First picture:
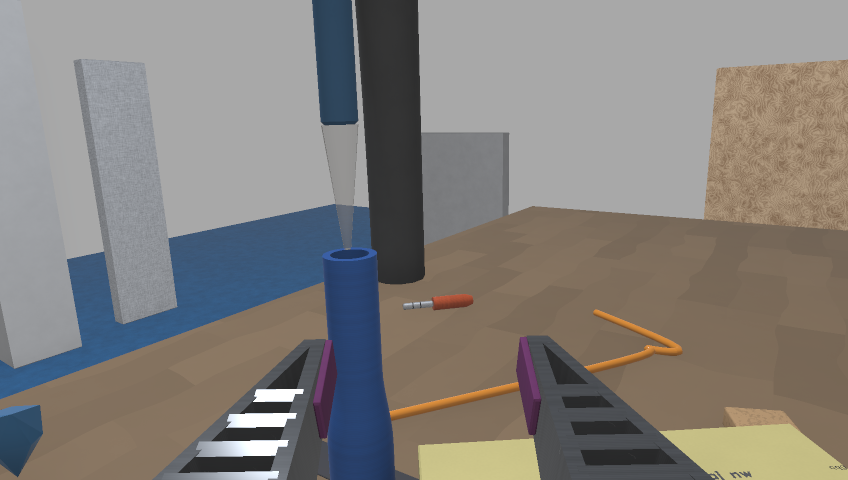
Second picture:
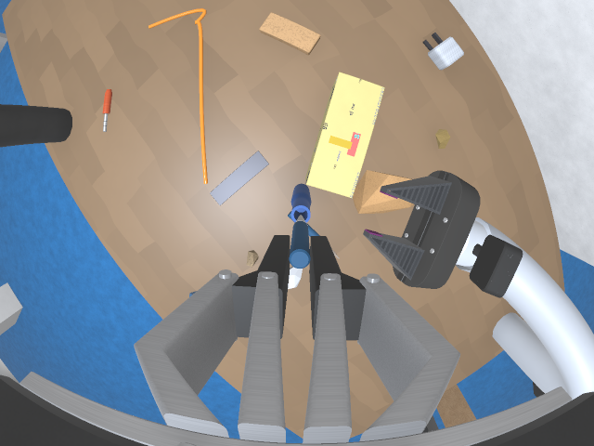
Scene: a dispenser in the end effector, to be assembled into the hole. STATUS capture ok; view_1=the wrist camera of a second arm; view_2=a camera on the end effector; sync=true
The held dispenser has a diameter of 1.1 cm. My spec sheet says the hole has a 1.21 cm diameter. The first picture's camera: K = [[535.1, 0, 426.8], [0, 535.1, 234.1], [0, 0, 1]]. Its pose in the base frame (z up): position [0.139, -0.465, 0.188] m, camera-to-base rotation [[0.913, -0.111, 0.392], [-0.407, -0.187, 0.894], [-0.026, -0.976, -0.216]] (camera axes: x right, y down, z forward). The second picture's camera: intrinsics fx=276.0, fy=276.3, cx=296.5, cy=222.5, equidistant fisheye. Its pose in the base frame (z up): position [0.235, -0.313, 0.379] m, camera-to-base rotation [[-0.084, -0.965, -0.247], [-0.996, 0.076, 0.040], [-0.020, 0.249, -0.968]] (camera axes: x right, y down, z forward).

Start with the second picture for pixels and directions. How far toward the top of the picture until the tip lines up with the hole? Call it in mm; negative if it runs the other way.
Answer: 0.6
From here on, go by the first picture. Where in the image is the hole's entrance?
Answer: [349, 254]
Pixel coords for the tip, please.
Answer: [347, 248]
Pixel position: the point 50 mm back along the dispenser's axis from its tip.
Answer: [337, 82]
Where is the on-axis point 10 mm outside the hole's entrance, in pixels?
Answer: [347, 222]
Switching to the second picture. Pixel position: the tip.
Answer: [300, 216]
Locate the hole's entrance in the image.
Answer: [300, 214]
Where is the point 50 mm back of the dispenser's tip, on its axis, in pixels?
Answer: [300, 232]
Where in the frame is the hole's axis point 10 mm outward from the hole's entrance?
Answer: [300, 217]
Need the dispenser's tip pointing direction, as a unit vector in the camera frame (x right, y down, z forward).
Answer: [0.02, -0.25, 0.97]
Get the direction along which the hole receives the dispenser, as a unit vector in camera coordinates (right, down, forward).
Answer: [0.02, -0.25, 0.97]
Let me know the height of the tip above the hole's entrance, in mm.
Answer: 1.7 mm
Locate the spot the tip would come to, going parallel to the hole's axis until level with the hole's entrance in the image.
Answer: [300, 215]
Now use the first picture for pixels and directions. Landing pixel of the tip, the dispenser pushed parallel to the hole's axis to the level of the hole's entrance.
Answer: [347, 254]
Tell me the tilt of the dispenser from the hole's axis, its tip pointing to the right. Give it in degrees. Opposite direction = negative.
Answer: 0.2
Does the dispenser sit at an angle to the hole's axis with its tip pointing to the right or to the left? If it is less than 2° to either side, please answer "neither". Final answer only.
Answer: neither
